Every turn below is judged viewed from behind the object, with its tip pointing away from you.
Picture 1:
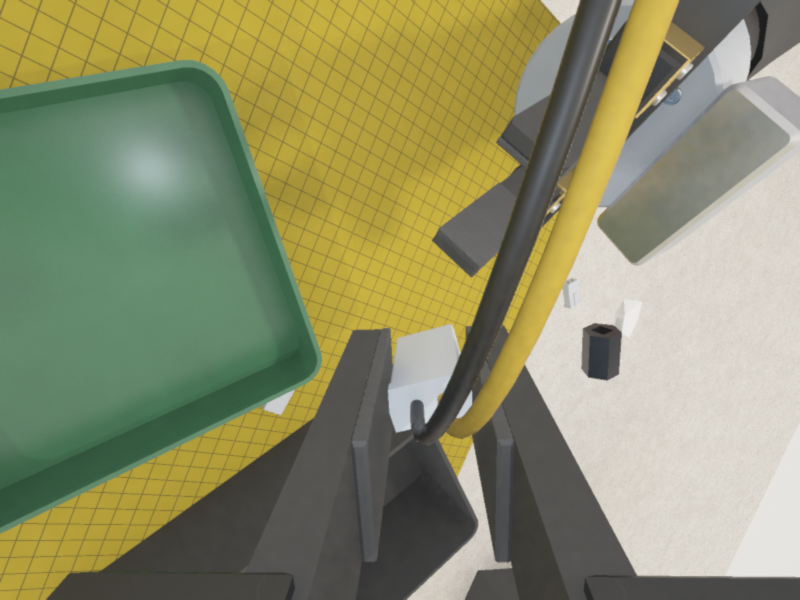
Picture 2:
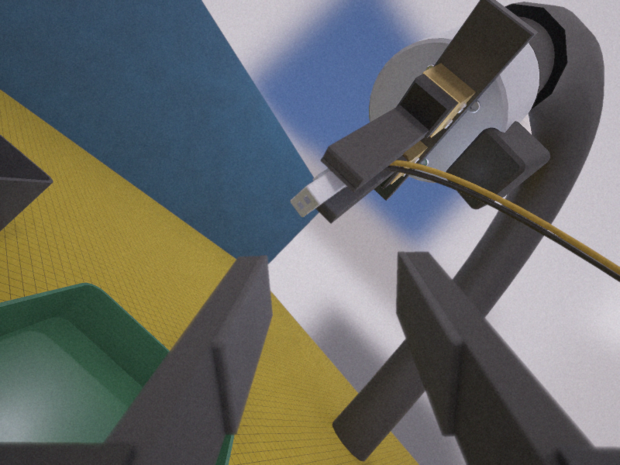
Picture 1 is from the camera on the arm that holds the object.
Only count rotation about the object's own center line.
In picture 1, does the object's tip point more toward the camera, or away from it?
Away
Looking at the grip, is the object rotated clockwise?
No
